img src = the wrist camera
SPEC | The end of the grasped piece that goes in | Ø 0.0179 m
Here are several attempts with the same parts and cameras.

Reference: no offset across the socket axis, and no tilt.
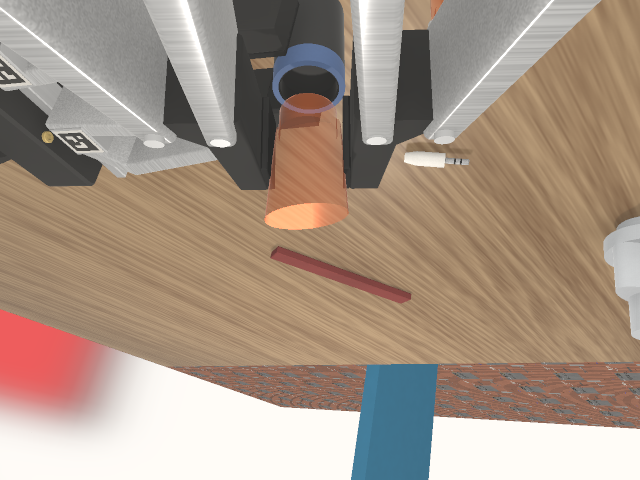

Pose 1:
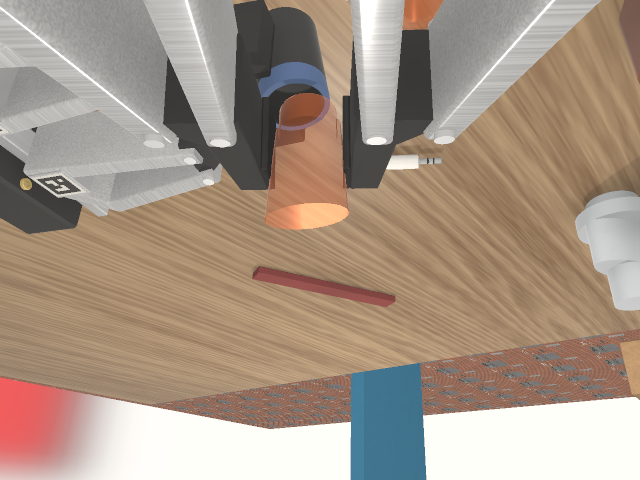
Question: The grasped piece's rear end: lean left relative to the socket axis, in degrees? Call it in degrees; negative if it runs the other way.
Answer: 8.3
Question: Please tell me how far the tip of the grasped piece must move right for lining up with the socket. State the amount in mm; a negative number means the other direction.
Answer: -3.9
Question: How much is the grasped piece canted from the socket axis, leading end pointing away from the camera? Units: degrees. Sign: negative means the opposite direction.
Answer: -0.9
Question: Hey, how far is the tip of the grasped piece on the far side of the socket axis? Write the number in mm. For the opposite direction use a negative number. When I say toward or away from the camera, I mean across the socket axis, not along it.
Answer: -4.2
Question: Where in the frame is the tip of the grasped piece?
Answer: (308, 112)
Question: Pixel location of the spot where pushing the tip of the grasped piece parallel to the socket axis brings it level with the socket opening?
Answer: (305, 94)
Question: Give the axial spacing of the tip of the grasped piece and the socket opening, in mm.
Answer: 7.6

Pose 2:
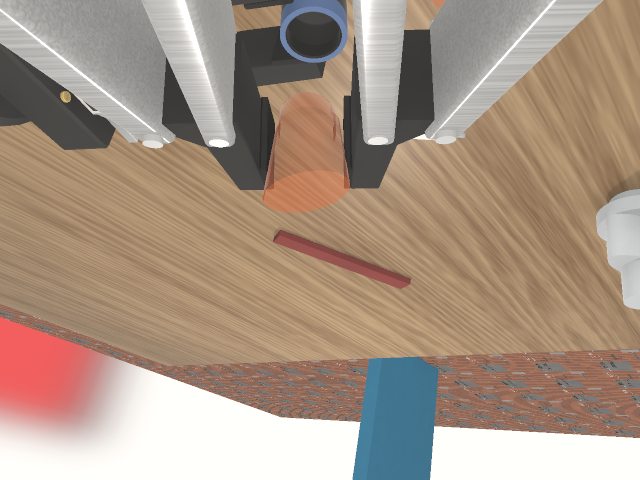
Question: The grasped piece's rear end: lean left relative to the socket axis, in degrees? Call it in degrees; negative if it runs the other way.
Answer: -0.2
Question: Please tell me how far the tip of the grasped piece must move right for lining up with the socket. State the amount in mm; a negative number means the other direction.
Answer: 1.5
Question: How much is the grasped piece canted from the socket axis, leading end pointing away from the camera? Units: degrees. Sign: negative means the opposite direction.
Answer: 15.6
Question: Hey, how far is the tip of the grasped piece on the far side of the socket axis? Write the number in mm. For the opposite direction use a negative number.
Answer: 2.9
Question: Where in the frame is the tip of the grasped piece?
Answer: (307, 116)
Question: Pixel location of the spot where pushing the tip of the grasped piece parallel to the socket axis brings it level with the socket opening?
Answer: (309, 43)
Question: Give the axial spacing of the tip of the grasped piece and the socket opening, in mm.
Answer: 33.5

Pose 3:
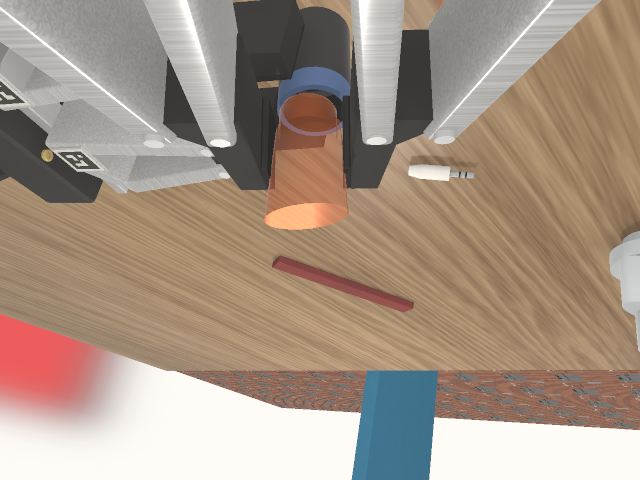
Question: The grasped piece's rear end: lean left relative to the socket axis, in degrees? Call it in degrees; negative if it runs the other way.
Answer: 0.0
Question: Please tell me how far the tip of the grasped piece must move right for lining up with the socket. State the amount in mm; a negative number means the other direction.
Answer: 1.9
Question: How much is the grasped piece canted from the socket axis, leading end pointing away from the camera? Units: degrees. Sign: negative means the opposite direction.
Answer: 0.0
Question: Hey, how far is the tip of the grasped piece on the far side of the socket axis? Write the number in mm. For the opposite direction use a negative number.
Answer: -0.4
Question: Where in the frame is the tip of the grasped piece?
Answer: (308, 112)
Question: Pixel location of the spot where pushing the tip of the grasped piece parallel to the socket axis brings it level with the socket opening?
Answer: (308, 110)
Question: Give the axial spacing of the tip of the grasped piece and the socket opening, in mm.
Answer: 0.6

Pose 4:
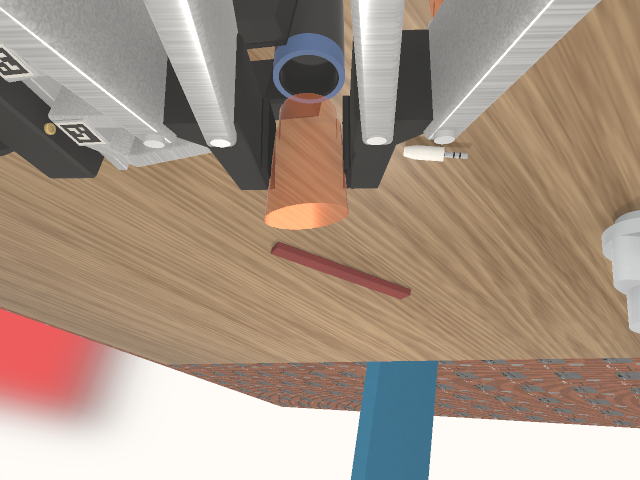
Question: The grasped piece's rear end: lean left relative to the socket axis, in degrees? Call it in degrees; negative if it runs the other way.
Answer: 0.0
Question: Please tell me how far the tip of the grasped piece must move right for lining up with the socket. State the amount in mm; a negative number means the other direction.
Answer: -0.1
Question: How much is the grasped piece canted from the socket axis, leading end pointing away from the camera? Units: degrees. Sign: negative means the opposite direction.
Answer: 0.0
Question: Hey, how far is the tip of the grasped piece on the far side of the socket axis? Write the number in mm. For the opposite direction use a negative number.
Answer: 0.0
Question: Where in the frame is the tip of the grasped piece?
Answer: (308, 112)
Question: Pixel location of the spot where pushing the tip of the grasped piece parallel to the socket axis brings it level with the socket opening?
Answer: (309, 78)
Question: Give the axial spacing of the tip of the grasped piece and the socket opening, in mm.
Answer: 14.3

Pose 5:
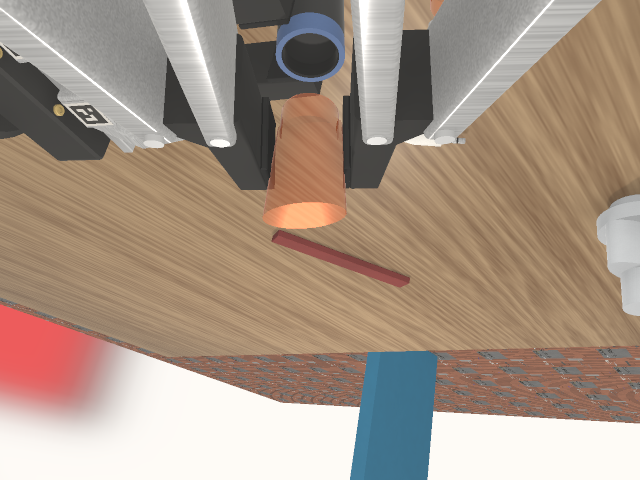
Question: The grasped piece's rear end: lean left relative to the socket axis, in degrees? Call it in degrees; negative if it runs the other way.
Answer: 1.9
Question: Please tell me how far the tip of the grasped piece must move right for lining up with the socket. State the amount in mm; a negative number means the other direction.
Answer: -0.4
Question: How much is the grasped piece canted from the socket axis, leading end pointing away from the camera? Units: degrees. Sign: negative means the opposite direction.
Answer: 0.8
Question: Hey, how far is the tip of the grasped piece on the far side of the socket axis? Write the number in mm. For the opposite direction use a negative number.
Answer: -1.8
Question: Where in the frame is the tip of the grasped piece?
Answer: (310, 112)
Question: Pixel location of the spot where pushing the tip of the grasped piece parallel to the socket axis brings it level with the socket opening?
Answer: (311, 52)
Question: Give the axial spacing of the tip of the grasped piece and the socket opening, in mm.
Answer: 25.7
